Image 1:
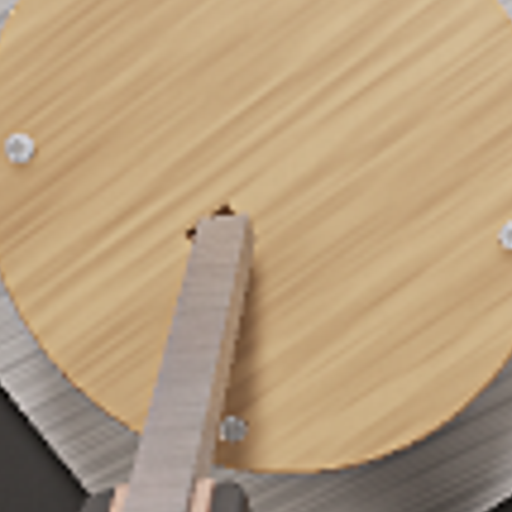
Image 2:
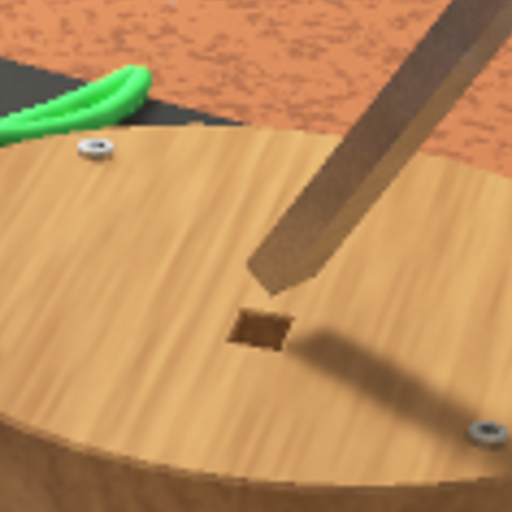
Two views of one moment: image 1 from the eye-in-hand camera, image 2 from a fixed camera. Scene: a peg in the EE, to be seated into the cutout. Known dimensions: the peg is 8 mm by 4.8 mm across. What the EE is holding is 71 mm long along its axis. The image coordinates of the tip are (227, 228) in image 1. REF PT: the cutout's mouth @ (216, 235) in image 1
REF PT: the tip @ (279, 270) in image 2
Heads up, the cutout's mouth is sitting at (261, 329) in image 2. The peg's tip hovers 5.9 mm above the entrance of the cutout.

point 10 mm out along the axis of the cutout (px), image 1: (200, 237)
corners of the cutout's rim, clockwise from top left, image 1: (184, 235), (226, 205), (247, 234), (205, 264)
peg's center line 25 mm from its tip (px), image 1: (205, 323)
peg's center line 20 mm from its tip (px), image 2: (368, 160)
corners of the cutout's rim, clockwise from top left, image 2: (244, 309), (293, 317), (279, 349), (229, 341)
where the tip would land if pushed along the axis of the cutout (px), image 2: (274, 317)
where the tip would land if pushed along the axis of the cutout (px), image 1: (236, 227)

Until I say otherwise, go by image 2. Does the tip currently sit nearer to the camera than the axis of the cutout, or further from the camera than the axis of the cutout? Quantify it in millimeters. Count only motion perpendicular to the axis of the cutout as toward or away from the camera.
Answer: further, 3 mm

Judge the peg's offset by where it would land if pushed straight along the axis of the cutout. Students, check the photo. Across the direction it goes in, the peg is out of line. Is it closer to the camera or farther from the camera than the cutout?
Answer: Farther

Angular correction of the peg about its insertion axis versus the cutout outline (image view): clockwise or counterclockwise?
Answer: counterclockwise

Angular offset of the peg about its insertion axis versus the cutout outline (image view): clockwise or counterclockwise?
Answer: clockwise

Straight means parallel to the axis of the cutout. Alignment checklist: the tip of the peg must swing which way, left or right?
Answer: right

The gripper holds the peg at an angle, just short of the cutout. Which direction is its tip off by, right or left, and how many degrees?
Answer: Left, 24 degrees

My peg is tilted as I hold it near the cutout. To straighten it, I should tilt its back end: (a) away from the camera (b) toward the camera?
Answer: a

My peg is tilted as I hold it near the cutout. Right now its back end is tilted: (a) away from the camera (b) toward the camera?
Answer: b
